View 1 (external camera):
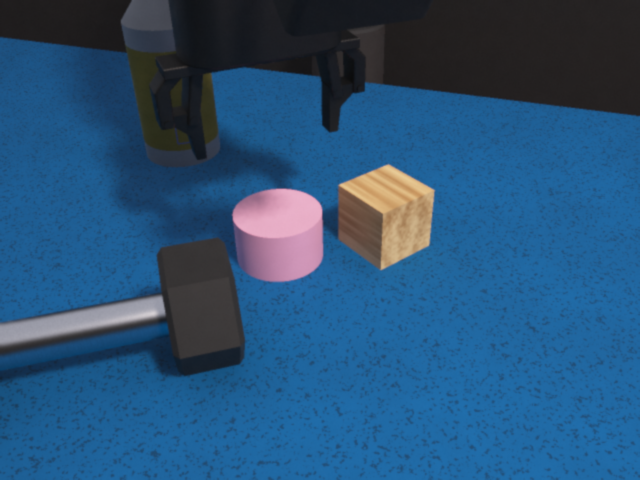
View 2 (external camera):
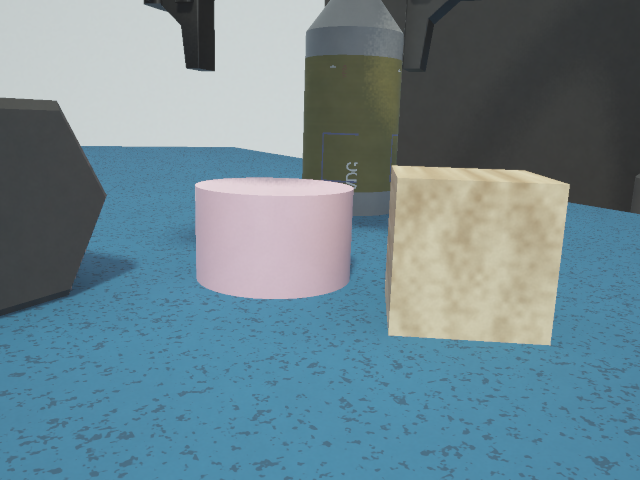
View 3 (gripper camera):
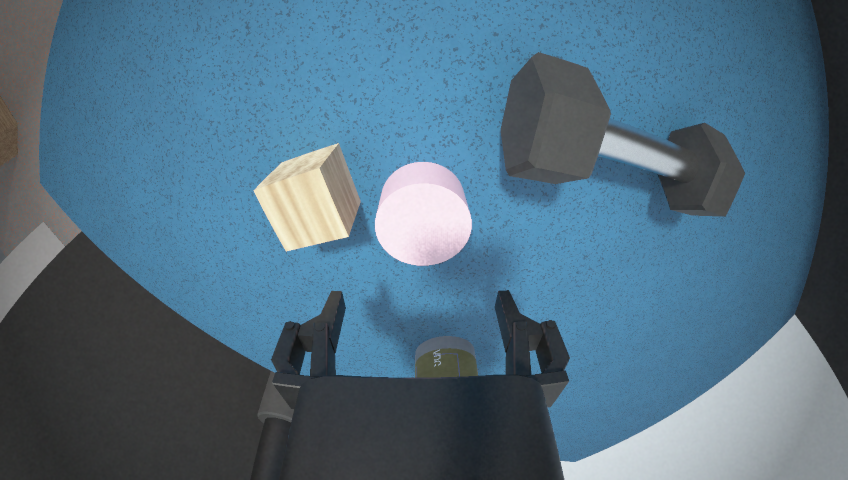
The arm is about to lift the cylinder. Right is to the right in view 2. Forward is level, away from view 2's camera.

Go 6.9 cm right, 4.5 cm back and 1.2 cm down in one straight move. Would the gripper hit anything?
No.
